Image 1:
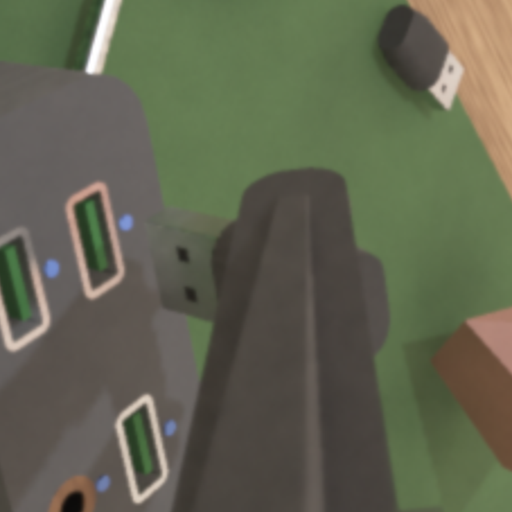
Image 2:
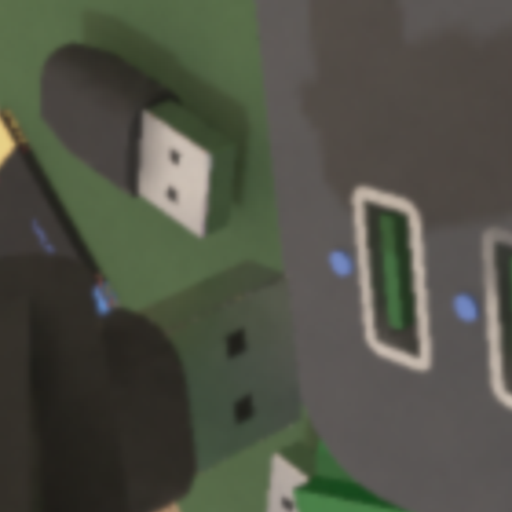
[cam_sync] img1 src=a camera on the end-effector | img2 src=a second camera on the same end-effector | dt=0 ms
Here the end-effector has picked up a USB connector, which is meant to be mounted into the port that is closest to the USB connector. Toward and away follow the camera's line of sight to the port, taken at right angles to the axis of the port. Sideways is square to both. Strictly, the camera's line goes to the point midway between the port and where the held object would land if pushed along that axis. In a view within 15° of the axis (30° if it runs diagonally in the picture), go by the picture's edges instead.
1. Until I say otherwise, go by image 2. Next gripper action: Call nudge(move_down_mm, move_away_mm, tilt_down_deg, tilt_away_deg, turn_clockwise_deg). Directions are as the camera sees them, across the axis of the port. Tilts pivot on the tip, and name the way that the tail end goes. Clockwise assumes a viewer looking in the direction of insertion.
nudge(-0.1, -0.1, 0, 0, 0)
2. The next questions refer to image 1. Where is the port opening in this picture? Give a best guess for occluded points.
(95, 240)
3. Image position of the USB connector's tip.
(164, 257)
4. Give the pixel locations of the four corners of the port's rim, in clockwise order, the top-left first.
(71, 204), (99, 188), (118, 274), (91, 292)
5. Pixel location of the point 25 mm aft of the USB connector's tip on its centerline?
(331, 299)
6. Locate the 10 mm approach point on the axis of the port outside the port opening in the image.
(151, 254)
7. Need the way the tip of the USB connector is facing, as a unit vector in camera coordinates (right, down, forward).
[-0.80, -0.09, 0.60]
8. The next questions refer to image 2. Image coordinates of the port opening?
(392, 278)
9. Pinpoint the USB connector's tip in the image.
(276, 338)
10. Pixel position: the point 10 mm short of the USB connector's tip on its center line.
(173, 390)
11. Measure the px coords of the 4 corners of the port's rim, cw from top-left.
(362, 197), (409, 212), (421, 359), (375, 341)
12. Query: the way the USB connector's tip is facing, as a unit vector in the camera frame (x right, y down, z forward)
[0.80, -0.30, 0.52]
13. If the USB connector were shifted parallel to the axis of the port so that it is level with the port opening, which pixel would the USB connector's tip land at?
(392, 280)
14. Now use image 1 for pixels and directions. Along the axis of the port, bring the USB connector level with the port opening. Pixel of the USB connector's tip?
(95, 239)
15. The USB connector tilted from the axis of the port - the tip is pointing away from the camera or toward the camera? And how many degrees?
0°
